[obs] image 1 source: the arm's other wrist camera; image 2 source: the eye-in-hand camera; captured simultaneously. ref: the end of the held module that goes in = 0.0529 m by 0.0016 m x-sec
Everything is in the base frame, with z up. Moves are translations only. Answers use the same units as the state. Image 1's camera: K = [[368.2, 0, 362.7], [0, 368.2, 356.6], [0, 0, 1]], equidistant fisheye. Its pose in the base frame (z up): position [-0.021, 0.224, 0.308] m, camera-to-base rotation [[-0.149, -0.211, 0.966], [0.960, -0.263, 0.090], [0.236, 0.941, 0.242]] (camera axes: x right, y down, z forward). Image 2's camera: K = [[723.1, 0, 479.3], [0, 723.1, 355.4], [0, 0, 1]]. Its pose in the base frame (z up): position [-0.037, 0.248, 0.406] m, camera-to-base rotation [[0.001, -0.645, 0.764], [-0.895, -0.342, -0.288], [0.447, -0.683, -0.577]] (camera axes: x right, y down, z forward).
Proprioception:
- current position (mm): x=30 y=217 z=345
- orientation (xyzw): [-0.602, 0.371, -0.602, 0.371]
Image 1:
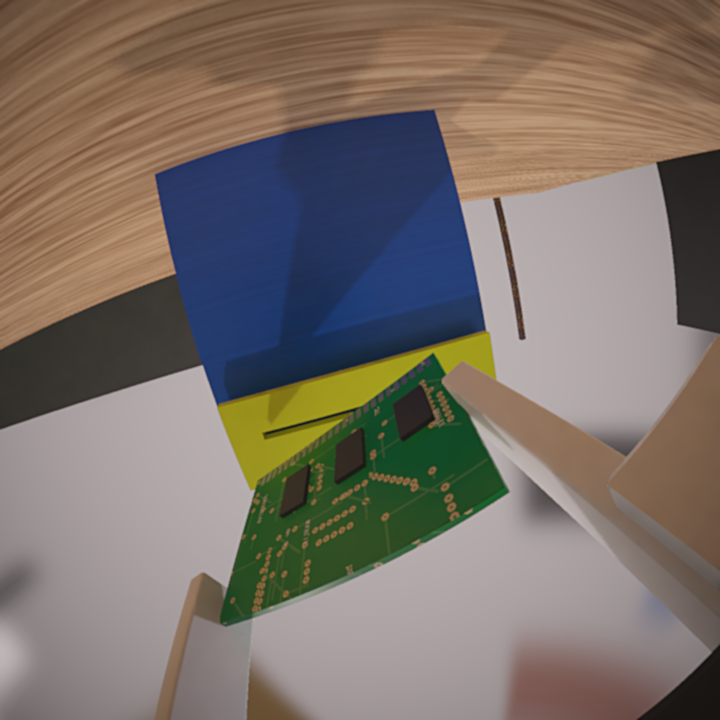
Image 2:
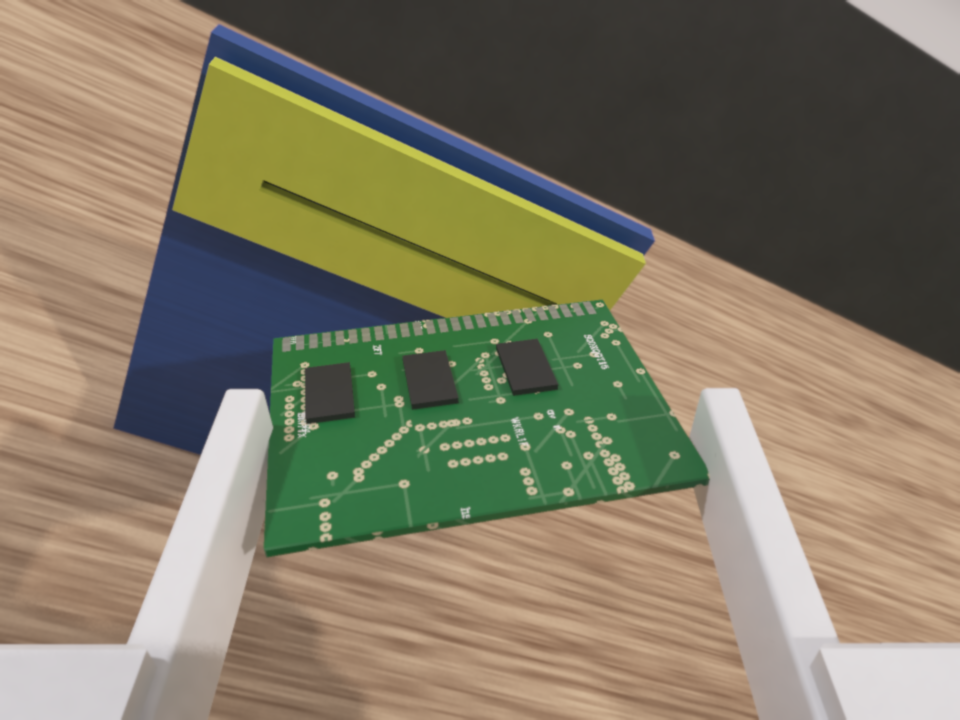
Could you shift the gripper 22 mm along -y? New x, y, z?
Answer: x=30 y=195 z=345
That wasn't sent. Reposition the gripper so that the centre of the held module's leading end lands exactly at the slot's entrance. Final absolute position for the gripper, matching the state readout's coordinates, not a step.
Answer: x=43 y=224 z=348
